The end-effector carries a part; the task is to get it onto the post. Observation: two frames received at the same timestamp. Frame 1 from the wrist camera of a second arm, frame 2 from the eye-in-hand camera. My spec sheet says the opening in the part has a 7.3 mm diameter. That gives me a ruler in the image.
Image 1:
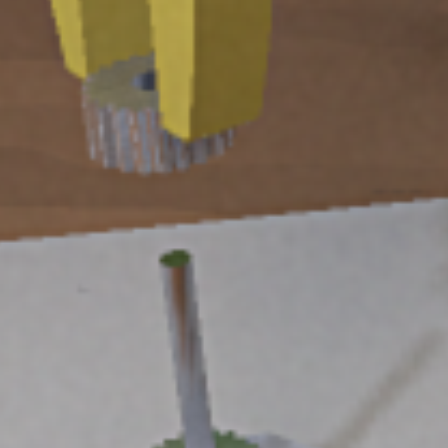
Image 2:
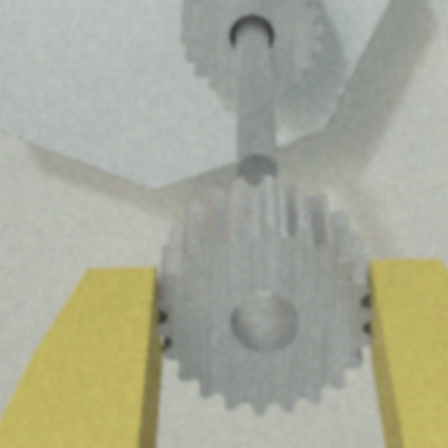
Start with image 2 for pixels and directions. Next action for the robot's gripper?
It's lined up and straight, so push it straight on.
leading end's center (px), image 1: (161, 140)
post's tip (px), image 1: (175, 258)
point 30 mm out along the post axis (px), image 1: (157, 91)
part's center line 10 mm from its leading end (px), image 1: (155, 82)
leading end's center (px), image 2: (262, 267)
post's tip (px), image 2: (257, 172)
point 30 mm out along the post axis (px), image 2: (262, 312)
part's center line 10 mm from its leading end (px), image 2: (265, 320)
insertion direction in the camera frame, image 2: [0.04, -0.31, 0.95]
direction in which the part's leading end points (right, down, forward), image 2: [0.04, -0.30, 0.95]
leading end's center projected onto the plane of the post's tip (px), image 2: (258, 172)
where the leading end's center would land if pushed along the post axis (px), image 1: (175, 258)
